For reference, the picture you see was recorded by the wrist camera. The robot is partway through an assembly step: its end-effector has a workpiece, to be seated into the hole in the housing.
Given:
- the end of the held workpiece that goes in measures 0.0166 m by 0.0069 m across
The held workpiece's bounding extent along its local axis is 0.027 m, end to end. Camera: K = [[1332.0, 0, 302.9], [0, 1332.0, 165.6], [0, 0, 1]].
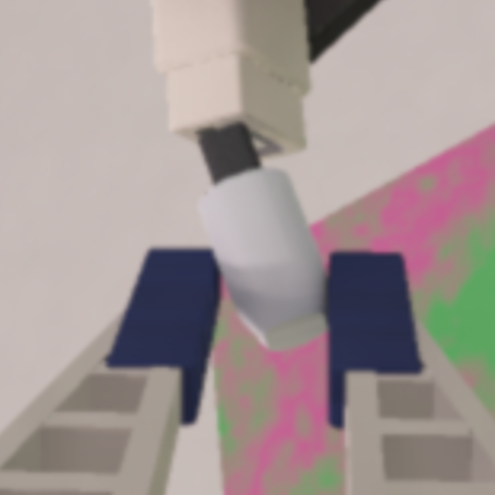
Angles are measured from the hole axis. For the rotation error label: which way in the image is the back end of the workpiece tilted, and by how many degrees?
Right, 14.9°
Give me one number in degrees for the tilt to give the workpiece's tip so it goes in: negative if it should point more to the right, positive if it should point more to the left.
-14.9°
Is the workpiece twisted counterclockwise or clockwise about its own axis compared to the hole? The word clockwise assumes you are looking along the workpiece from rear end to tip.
Clockwise
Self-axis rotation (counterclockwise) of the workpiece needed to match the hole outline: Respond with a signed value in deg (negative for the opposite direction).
21.5
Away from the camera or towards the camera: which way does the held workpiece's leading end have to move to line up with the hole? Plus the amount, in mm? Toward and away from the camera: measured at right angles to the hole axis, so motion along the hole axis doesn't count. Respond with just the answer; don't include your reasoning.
Away, 9 mm
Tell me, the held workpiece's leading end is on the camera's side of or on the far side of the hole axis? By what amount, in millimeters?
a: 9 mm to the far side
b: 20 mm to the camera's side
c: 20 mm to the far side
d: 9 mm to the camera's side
d
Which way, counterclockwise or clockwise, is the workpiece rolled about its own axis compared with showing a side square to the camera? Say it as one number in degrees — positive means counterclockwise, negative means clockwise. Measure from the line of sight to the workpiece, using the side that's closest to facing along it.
-0.4
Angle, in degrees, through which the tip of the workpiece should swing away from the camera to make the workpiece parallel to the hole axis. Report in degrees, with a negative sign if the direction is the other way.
-7.0
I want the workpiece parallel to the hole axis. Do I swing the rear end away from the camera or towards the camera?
Away
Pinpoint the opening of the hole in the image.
(240, 141)
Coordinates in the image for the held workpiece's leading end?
(228, 151)
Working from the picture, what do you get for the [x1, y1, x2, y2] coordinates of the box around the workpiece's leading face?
[195, 117, 259, 181]
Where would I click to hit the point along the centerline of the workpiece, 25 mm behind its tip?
(289, 315)
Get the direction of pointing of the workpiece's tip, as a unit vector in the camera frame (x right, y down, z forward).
[-0.34, -0.86, 0.38]
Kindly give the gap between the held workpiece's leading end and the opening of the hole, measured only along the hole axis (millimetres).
4 mm
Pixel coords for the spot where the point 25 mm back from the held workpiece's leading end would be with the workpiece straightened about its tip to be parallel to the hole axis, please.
(241, 331)
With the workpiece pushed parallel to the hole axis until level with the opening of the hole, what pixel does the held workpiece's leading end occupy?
(226, 122)
